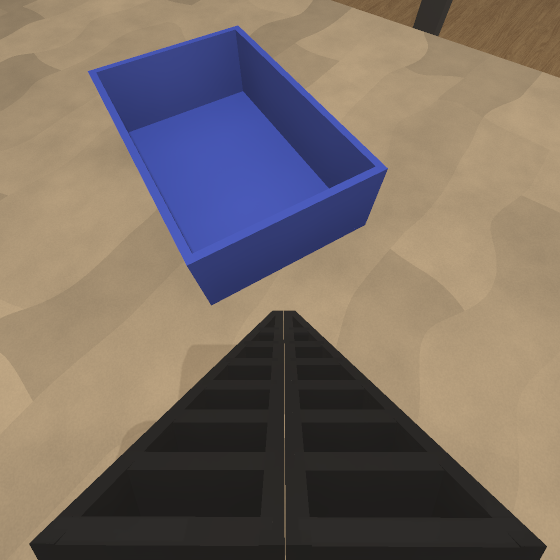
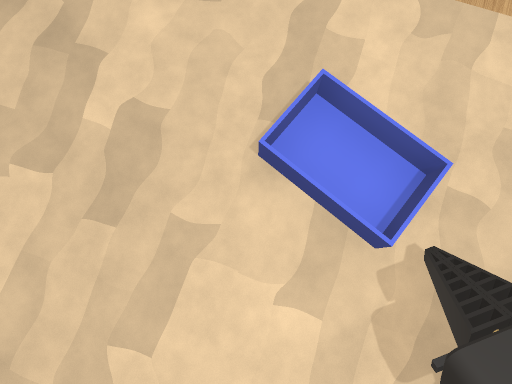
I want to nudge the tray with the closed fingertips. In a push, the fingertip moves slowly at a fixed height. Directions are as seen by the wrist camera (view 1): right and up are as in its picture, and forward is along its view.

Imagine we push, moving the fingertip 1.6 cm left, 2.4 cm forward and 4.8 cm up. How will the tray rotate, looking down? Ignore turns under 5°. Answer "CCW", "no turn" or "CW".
no turn
